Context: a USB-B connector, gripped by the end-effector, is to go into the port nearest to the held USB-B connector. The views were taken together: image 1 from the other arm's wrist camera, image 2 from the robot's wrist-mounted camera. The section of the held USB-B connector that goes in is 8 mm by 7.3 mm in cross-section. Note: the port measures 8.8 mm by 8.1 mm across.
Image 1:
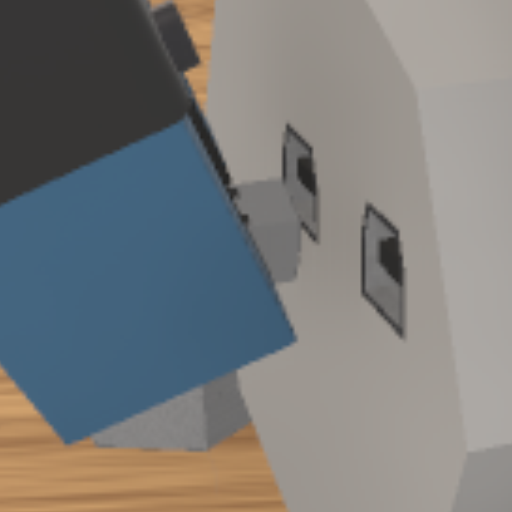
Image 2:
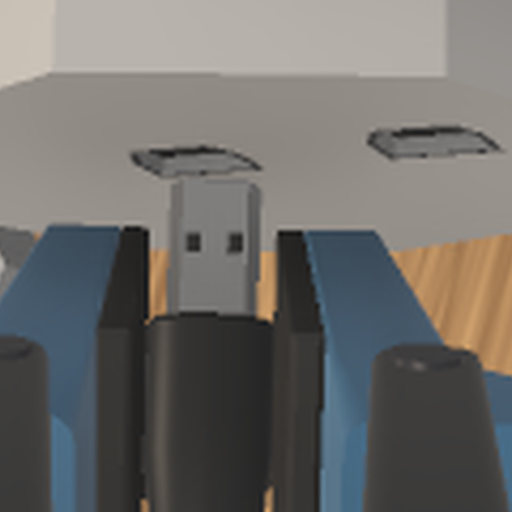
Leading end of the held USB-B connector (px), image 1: (288, 224)
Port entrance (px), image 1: (299, 180)
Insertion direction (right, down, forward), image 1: [0.92, -0.19, 0.33]
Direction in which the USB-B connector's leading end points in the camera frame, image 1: [0.93, -0.19, 0.32]
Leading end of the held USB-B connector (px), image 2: (216, 186)
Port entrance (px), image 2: (190, 161)
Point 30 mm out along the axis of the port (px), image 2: (182, 509)
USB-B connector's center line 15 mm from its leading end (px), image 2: (210, 356)
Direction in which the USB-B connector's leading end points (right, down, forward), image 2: [0.03, -0.99, 0.13]
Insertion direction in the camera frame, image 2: [0.02, -0.99, 0.14]
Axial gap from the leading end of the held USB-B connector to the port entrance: 1.5 mm
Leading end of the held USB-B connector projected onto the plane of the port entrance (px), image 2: (216, 170)
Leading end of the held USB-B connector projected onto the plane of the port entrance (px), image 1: (303, 222)
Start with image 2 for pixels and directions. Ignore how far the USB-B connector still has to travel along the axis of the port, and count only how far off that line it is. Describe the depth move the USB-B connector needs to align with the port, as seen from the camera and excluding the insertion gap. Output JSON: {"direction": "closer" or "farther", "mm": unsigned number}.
{"direction": "closer", "mm": 3.5}
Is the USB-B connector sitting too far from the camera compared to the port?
Yes
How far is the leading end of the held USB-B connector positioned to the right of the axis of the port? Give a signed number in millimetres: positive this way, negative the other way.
2.3
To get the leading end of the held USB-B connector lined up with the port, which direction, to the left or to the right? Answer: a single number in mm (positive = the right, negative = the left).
-2.3
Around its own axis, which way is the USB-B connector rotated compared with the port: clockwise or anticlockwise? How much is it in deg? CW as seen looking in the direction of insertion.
24° clockwise
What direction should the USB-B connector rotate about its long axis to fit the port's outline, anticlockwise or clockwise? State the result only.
Anticlockwise
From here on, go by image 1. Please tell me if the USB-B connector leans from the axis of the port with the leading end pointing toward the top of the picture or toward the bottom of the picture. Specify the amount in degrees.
0°
